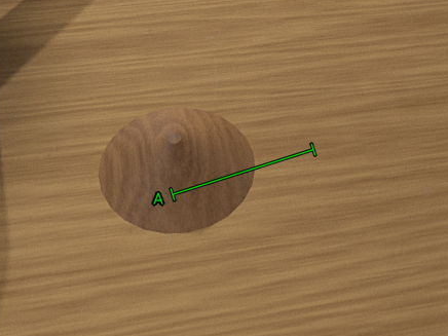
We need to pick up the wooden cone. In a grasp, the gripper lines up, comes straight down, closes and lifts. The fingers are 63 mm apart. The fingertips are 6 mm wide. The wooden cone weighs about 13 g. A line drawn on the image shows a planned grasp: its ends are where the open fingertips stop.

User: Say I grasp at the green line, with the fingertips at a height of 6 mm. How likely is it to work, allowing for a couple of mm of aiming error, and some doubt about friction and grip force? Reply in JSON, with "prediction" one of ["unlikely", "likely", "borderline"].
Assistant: {"prediction": "unlikely"}
